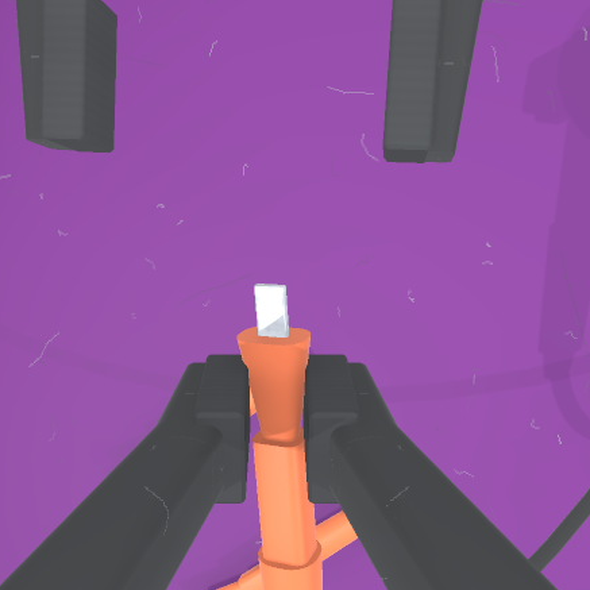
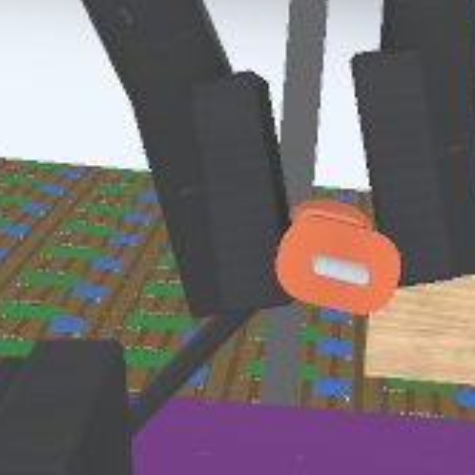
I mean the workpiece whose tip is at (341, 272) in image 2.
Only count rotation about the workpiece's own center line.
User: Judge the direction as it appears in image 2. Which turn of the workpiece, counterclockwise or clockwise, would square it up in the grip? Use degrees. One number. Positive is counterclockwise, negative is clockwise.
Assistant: +23
